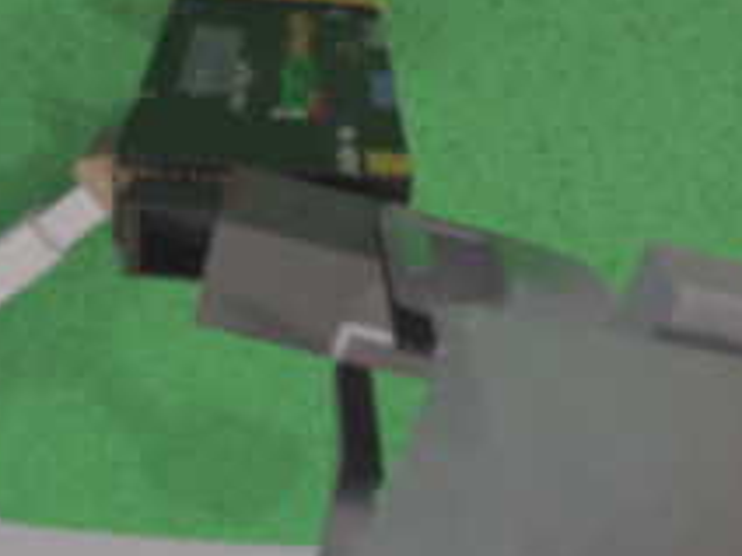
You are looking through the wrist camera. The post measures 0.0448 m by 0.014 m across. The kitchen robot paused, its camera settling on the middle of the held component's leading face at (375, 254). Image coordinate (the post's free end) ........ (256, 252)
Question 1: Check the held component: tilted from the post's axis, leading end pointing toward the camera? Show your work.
If it were straight, the held component would be seen about 31° from end-on
It's seen about 34° from end-on
Its tail end leans 34 - 31 = 3° away from the camera, so its leading end points toward the camera
Answer: Yes
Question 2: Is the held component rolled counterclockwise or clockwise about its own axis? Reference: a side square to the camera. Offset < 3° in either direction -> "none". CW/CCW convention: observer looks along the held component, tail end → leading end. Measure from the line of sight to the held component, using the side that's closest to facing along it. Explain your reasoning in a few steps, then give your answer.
Across its leading end, its midline runs from (220, 214) to (524, 292)
Square to the camera, that would run from (217, 246) to (534, 261)
So it's rolled about 14° clockwise
Answer: Clockwise
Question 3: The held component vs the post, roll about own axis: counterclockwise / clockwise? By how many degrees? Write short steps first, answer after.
Across its leading end, its midline runs from (220, 214) to (524, 292)
Matched to the post, that would run from (217, 234) to (531, 273)
So it's rolled about 9° clockwise
Answer: Clockwise, 9°
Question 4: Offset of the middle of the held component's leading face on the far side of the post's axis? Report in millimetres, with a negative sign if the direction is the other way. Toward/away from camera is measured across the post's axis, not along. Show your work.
Leading end at (375, 254), post at (256, 252)
Gap along the axis ≈ 8.3 mm
Pushed straight on, it lands at (373, 228)
Its miss has a component of 23.1 px toward the camera
Scale that way ≈ 5.27 px/mm
Offset = 23.1 / 5.27 = 4.4 mm
Answer: -4.4
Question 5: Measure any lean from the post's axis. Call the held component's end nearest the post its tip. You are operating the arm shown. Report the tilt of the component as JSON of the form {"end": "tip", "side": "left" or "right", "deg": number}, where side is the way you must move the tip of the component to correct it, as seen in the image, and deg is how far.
{"end": "tip", "side": "left", "deg": 5}
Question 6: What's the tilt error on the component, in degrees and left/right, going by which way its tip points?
5° right
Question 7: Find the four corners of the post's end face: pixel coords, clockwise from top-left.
(122, 203), (396, 226), (385, 298), (121, 276)
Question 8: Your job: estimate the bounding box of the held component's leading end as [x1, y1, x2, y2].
[208, 162, 546, 337]
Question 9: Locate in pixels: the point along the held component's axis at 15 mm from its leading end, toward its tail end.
(372, 312)
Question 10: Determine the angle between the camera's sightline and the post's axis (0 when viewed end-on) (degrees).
31°
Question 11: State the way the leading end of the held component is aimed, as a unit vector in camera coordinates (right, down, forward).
[0.10, -0.53, 0.84]
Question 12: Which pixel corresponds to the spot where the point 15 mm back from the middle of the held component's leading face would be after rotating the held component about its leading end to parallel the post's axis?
(381, 307)
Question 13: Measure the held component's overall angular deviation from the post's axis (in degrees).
6°
